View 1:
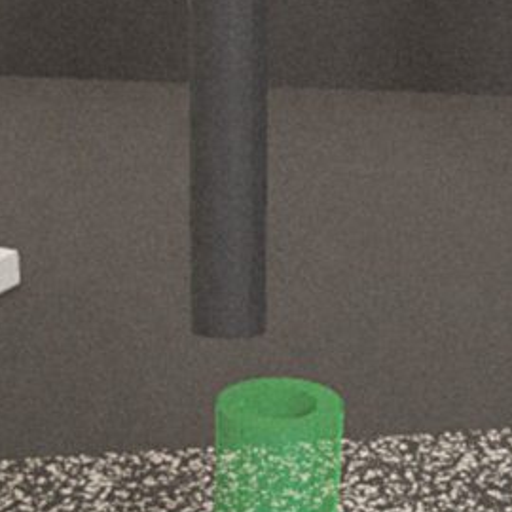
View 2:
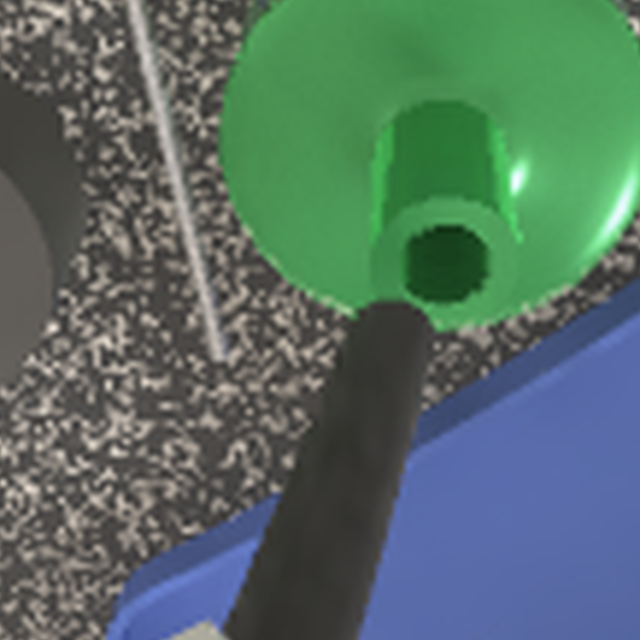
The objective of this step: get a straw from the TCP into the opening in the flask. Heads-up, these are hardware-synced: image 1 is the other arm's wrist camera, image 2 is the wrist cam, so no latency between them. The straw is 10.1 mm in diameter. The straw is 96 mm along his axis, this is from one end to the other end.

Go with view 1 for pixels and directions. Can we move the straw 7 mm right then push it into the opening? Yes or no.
No. Swing the straw's back end 10 degrees towards the camera, pivoting on its tip. Then make that move, and push it straight in.
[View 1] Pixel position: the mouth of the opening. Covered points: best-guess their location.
(280, 402)
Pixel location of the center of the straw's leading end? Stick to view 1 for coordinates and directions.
(228, 331)
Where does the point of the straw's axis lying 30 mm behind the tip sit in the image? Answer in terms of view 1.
(228, 104)
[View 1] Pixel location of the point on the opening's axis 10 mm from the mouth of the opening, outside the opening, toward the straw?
(282, 336)
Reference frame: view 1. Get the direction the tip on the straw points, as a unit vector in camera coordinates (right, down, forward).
[-0.03, 0.97, 0.23]
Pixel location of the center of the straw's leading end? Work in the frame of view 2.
(391, 339)
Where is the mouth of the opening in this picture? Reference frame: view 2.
(445, 265)
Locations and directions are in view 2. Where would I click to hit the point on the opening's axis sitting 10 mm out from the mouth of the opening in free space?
(446, 305)
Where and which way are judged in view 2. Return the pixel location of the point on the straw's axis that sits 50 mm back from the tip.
(320, 552)
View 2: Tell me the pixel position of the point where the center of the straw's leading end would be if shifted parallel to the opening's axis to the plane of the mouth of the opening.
(392, 295)
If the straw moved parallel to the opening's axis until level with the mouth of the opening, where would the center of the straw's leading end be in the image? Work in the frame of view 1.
(227, 402)
